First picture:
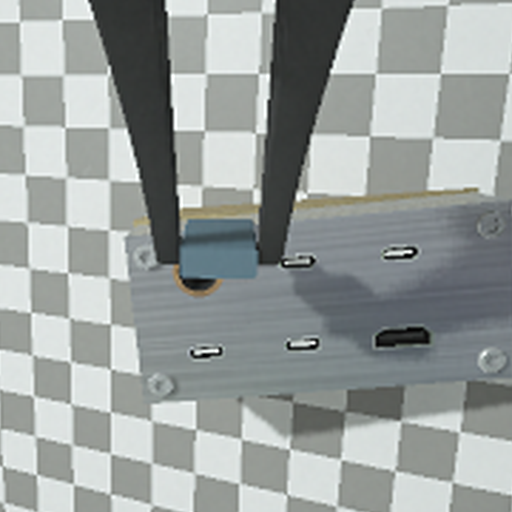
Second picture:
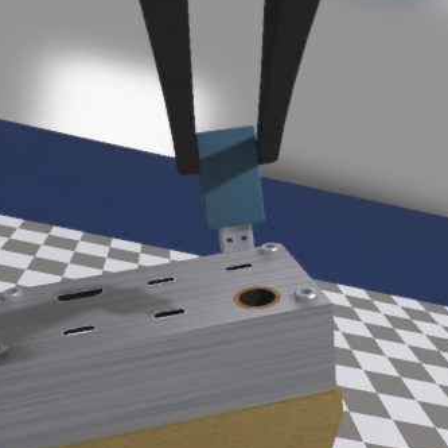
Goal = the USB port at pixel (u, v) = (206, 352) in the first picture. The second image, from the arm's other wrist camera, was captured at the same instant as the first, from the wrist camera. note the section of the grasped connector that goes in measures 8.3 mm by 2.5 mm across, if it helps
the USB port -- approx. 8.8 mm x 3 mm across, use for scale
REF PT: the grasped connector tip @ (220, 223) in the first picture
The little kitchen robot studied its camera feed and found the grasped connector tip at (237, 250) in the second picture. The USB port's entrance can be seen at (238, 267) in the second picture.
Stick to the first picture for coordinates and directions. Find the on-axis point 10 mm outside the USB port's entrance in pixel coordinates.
(205, 363)
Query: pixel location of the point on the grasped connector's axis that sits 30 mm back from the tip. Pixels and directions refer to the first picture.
(218, 263)
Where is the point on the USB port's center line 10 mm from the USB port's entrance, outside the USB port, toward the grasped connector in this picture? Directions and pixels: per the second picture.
(235, 238)
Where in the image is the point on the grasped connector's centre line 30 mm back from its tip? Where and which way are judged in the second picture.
(223, 130)
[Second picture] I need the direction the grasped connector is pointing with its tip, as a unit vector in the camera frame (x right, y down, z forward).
[0.13, 0.97, 0.18]
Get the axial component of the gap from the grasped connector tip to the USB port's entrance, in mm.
21.5 mm
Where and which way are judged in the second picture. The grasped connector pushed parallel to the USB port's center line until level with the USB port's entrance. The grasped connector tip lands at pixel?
(245, 326)
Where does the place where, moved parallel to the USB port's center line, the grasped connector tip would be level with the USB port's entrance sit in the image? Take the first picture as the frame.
(221, 214)
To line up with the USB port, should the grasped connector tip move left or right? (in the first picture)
left
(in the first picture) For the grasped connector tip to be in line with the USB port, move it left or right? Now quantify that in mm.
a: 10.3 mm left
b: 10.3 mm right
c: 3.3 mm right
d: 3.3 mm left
d
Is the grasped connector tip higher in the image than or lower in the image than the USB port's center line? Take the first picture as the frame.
higher
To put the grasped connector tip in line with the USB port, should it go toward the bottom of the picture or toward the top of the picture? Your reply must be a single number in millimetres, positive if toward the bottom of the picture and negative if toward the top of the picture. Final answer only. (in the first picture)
+36.5
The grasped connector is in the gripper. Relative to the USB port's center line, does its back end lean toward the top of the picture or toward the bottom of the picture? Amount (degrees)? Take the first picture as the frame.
down, 8°
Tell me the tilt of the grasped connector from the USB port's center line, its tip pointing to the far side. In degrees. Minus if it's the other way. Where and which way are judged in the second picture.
-8
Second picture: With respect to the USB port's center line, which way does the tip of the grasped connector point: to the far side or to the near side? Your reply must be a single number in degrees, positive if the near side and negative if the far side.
+8
